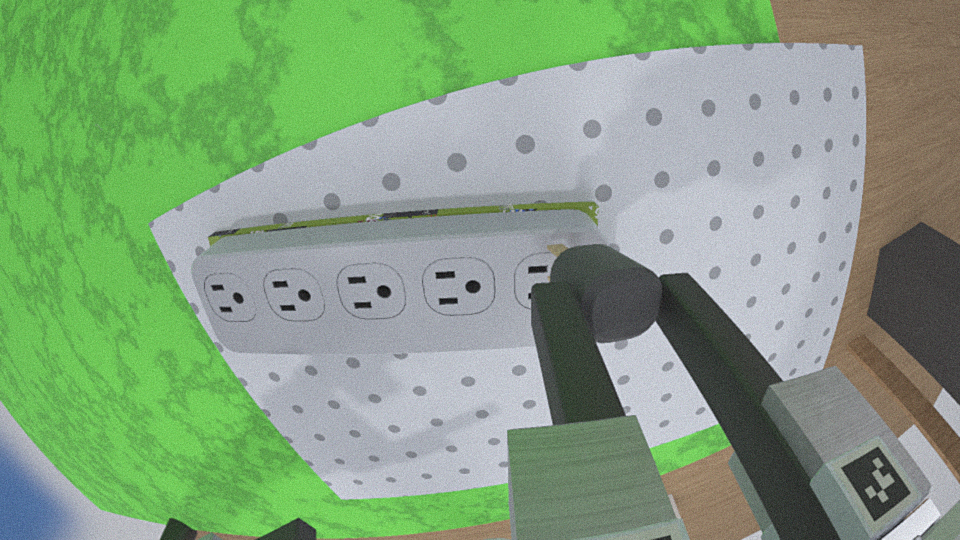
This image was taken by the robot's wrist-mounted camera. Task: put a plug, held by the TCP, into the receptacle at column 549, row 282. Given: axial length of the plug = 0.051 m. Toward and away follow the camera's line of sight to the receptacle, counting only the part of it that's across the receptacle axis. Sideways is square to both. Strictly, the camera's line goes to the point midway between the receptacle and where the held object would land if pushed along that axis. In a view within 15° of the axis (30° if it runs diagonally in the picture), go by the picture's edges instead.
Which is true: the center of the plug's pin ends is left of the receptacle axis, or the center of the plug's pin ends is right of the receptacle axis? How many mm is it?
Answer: 9.9 mm right

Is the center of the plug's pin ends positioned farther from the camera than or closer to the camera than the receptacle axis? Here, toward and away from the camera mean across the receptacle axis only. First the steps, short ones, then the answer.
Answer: Leading end at (566,260), receptacle at (549,282)
Gap along the axis ≈ 5.8 mm
Pushed straight in, it lands at (563,254)
Its miss has a component of 20.3 px closer to the camera
Scale that way ≈ 2.08 px/mm
Offset = 20.3 / 2.08 = 9.8 mm
Answer: closer

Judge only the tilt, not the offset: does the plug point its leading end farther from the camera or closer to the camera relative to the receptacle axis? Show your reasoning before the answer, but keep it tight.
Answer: Leading end at (566,260)
50 mm back along its center line: (625,308)
If it were straight, that would be at (602,335)
The difference has a component of 13.5 px closer to the camera
At about 2.65 px/mm, that's 13.5 / 2.65 = 5.1 mm
Its back end leans asin(5.1 / 50) = 6° that way, so its leading end points farther from the camera
Answer: farther
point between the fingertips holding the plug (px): (612,298)
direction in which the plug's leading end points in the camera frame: [-0.16, -0.29, 0.95]
